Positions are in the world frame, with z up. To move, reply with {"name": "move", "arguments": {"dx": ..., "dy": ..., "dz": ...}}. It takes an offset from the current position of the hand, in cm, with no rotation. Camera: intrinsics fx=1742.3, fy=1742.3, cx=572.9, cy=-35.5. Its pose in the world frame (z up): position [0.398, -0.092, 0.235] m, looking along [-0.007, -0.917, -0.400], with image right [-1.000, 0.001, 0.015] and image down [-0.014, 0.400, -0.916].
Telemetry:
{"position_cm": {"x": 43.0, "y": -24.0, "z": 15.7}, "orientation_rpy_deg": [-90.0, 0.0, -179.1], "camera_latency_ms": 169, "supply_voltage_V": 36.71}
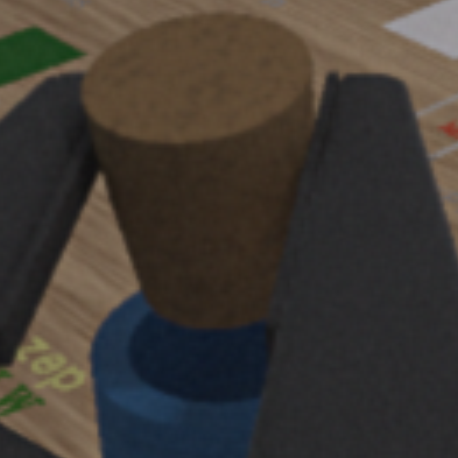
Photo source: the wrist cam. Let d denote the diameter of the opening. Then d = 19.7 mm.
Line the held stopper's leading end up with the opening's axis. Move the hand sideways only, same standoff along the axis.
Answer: {"name": "move", "arguments": {"dx": 0.0, "dy": 0.0, "dz": 0.0}}
